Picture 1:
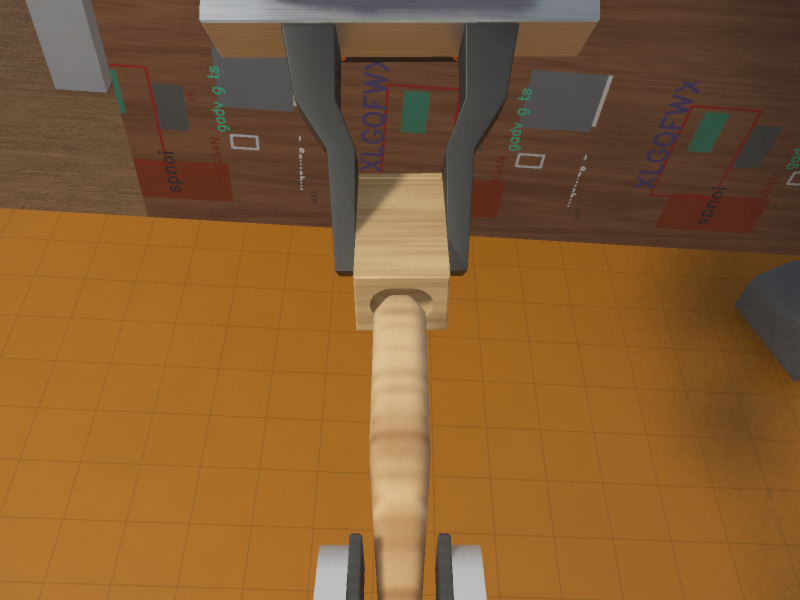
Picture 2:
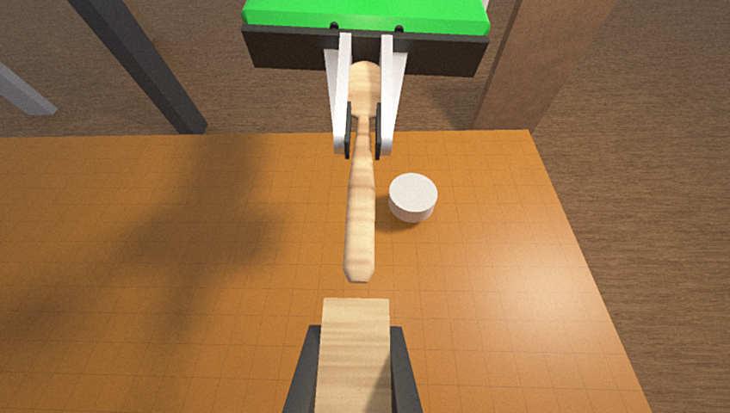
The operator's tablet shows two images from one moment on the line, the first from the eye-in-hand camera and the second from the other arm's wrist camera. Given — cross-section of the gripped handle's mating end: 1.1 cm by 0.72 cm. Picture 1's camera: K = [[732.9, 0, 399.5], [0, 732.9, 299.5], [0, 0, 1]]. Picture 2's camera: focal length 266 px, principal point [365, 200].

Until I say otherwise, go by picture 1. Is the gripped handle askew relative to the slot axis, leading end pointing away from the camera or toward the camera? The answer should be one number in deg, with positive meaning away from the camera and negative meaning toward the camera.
-1.0
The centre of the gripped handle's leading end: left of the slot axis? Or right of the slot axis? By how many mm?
0.4 mm left
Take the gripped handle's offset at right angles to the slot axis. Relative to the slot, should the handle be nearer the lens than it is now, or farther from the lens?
Farther
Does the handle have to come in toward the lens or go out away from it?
out
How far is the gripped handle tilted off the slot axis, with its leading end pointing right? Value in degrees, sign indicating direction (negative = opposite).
0.4
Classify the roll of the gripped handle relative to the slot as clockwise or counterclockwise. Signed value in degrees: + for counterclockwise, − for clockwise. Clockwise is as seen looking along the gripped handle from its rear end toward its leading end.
0.0
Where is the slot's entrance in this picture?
[401, 305]
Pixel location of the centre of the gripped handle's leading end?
[399, 302]
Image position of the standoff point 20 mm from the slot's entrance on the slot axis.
[402, 374]
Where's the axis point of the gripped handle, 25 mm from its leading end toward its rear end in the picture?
[399, 396]
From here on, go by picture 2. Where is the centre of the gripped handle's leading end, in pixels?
[358, 282]
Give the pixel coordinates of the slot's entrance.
[356, 301]
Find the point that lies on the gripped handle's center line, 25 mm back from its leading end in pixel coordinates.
[360, 215]
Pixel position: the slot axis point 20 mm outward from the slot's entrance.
[357, 246]
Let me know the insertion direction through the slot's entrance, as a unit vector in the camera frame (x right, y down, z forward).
[-0.01, 0.89, -0.45]
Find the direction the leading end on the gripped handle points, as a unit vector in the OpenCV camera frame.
[-0.02, 0.89, -0.46]
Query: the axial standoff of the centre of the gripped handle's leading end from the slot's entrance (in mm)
5.4
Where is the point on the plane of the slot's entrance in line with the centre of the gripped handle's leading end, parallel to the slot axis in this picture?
[357, 298]
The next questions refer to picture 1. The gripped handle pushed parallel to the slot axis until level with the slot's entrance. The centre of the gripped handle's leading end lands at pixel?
[399, 284]
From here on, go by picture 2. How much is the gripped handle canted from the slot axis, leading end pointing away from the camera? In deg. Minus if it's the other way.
-1.0
